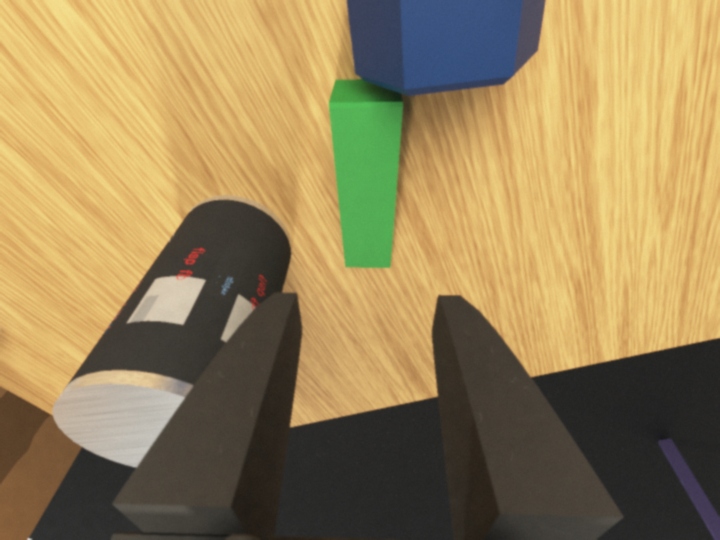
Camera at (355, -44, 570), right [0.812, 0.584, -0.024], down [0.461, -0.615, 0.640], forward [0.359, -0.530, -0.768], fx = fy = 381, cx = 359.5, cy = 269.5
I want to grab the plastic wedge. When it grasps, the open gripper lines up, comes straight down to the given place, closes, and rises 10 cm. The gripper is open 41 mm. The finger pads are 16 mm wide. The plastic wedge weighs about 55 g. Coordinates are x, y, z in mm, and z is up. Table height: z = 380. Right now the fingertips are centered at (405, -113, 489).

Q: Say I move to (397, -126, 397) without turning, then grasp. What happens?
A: A finger hits the plastic wedge on the way in.
